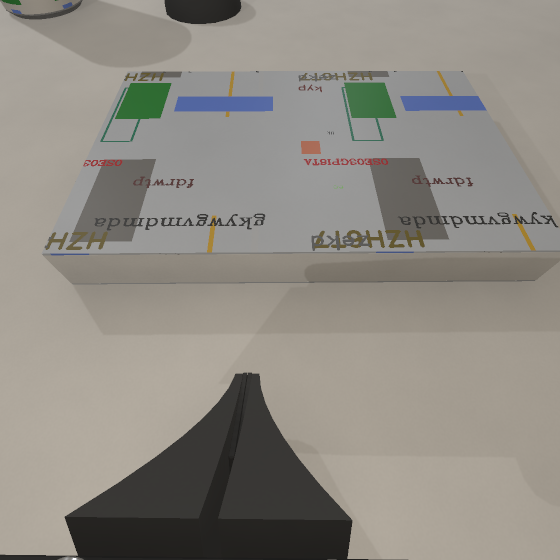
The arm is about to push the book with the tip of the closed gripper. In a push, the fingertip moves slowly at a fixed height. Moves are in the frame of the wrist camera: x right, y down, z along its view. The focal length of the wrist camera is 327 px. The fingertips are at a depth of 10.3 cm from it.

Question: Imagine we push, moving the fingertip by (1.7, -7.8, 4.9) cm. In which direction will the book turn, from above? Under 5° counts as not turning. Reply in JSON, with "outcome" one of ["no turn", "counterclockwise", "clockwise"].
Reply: {"outcome": "no turn"}

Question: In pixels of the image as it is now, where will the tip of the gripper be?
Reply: (294, 180)

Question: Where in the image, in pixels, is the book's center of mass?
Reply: (299, 160)
